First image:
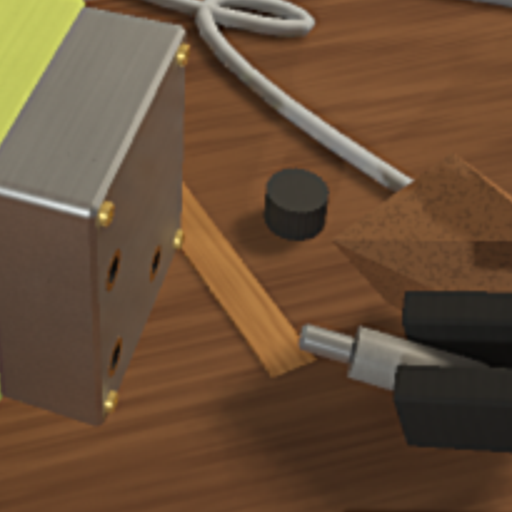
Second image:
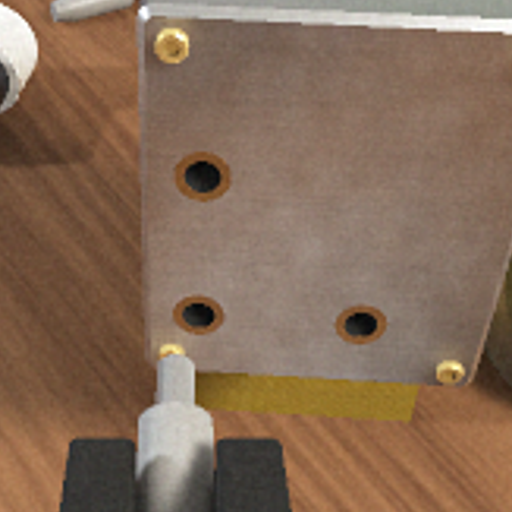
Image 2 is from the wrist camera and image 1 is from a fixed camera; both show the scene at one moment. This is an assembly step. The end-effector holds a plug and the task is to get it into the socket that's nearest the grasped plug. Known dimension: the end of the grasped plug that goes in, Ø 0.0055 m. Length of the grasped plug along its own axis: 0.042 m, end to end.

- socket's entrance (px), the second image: (202, 177)
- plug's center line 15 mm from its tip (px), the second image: (175, 447)
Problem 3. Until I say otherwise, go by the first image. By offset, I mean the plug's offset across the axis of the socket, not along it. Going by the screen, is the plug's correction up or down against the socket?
The correction is up on the screen.
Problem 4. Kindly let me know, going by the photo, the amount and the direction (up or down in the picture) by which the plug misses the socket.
Down, 2.6 mm
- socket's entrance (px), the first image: (113, 270)
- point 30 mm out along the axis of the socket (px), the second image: (189, 297)
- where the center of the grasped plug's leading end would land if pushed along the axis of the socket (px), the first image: (111, 282)
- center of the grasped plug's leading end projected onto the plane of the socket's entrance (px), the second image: (194, 190)
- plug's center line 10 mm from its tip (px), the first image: (348, 350)
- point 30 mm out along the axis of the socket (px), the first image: (248, 308)
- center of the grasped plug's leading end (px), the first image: (300, 335)
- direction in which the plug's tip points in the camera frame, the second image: [0.00, -0.86, 0.52]
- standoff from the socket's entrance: 41.3 mm
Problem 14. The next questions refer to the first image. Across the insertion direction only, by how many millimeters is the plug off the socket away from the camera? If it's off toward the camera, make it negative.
+1.3 mm
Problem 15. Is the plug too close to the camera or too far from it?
Too far
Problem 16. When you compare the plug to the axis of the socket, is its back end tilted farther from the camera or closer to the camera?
farther
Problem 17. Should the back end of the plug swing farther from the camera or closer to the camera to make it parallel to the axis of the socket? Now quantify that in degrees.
8° closer
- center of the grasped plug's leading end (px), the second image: (175, 362)
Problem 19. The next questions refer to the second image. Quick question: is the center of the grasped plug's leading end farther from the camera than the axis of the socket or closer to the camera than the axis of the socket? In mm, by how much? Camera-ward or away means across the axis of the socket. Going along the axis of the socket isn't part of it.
2.7 mm farther
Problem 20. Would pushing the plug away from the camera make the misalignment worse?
Yes
